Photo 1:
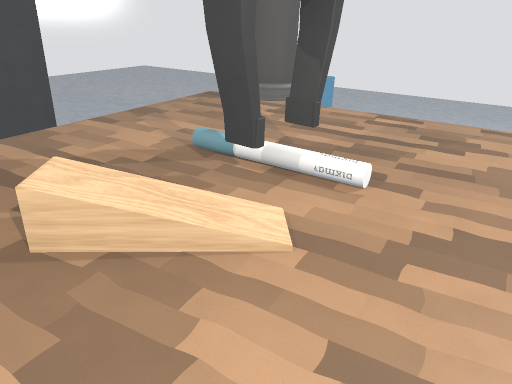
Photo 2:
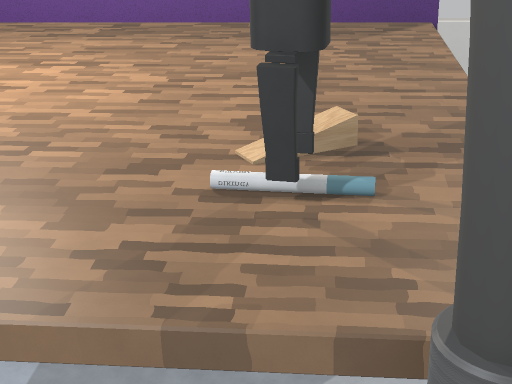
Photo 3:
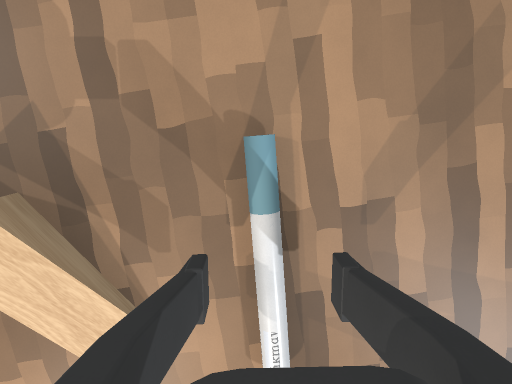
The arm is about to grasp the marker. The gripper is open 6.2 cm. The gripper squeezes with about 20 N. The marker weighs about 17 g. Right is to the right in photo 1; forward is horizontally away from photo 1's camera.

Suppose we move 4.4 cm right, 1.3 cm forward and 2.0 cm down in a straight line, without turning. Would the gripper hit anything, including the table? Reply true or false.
true
